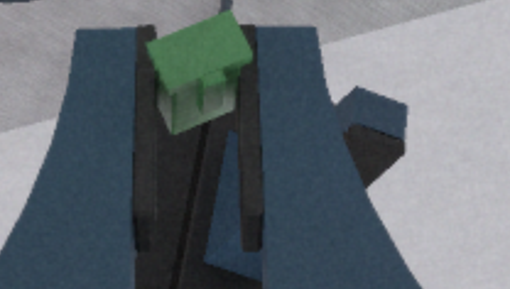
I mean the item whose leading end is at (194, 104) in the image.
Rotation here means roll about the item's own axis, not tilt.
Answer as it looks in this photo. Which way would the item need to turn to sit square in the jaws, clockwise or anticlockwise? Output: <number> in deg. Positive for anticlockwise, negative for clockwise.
-23.6

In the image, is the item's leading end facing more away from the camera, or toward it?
away
